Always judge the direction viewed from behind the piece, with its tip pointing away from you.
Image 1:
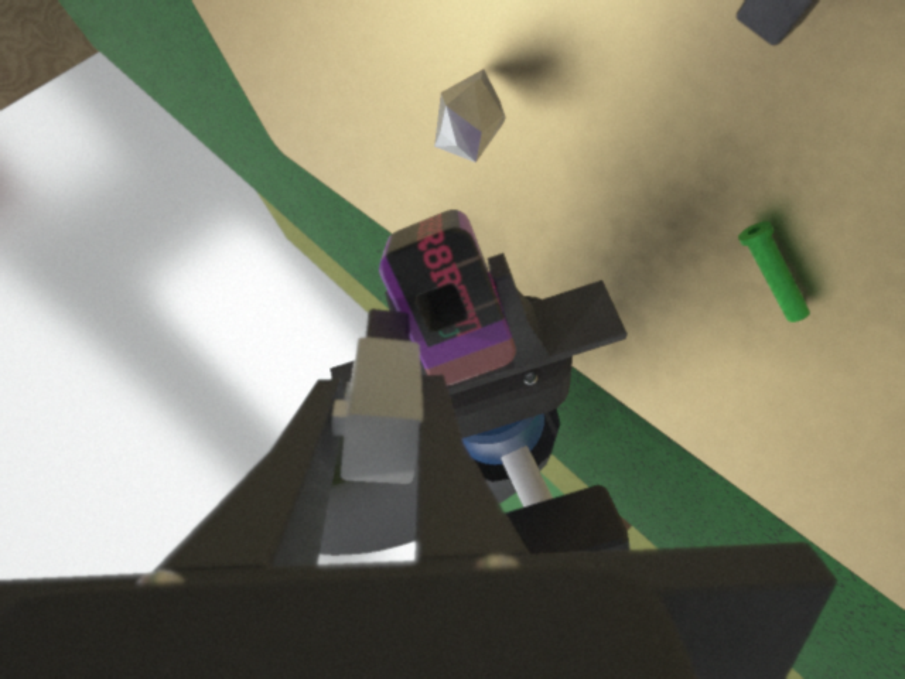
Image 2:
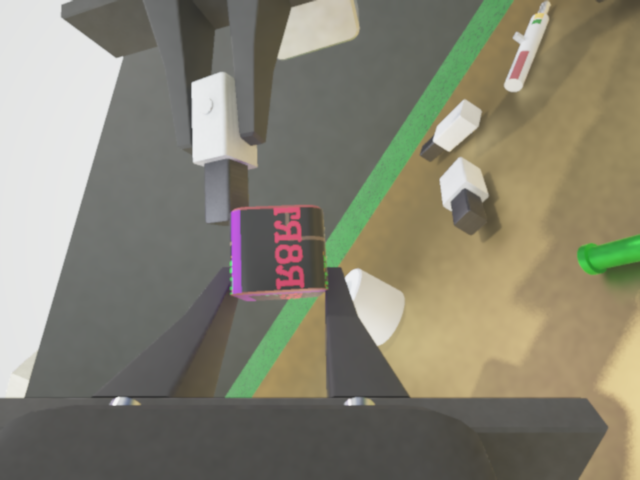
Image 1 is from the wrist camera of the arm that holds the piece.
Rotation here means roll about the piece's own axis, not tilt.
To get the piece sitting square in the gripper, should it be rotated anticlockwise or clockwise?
anticlockwise
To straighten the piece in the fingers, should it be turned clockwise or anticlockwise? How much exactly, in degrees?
anticlockwise, 10°
